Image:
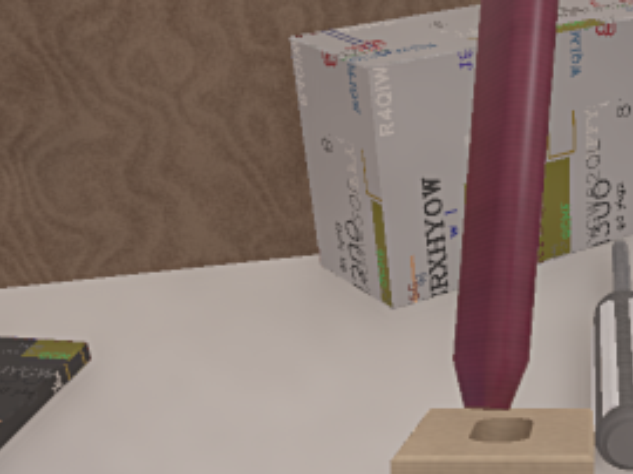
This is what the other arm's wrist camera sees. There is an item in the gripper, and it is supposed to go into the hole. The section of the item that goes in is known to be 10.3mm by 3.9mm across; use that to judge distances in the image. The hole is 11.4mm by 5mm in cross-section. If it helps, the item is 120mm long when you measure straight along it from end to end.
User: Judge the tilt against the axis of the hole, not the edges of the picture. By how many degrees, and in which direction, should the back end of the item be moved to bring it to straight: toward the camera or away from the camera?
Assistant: 12°, toward the camera

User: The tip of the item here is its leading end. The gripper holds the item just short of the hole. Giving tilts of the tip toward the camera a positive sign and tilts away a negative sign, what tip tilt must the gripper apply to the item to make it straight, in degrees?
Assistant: -12°

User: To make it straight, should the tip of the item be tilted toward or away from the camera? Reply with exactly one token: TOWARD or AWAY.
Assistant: AWAY

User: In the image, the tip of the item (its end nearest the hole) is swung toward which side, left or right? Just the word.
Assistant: left

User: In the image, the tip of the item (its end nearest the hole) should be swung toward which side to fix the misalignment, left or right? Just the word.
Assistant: right

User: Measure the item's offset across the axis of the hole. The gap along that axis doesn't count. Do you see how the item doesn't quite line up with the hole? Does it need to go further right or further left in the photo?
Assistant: It needs to go further right.
